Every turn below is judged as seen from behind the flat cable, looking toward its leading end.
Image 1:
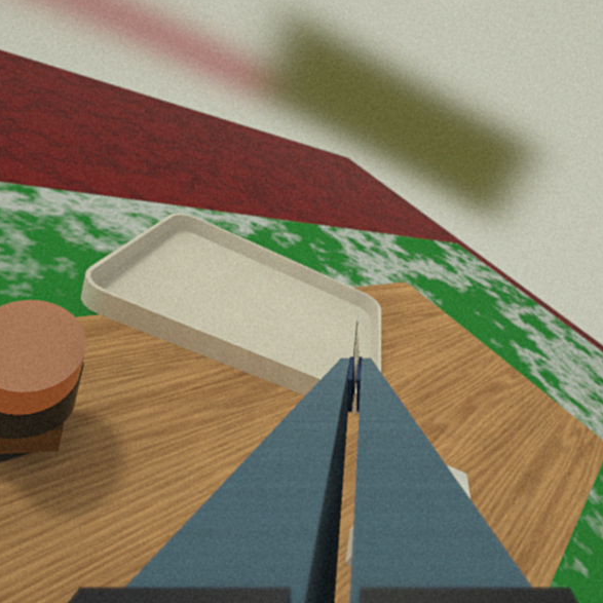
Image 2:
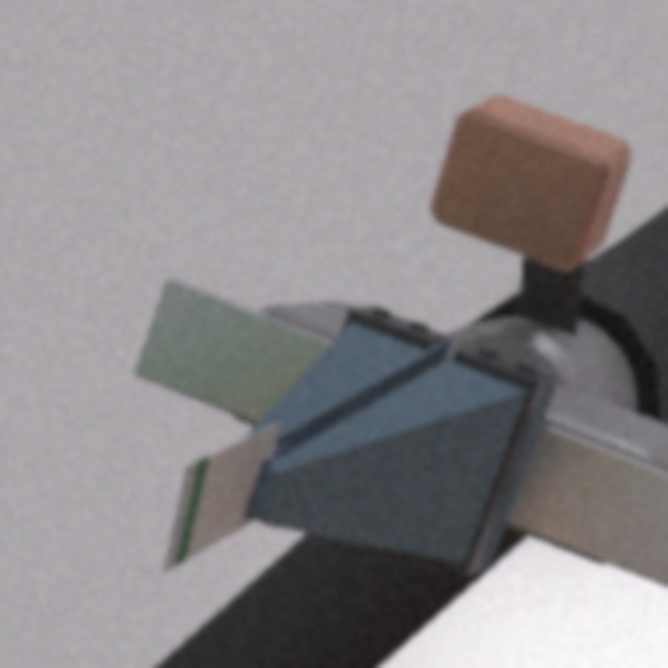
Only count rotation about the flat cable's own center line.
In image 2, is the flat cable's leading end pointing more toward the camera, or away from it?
Toward
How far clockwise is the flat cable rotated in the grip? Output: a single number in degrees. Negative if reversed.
6.0
